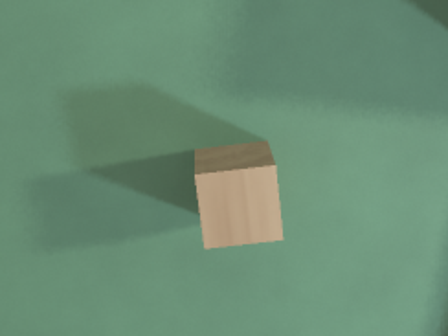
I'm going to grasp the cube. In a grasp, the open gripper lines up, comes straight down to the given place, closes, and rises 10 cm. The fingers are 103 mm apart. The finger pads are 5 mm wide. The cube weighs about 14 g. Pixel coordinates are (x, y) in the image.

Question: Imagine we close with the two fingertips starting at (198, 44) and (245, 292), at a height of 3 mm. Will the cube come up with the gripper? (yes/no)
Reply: yes
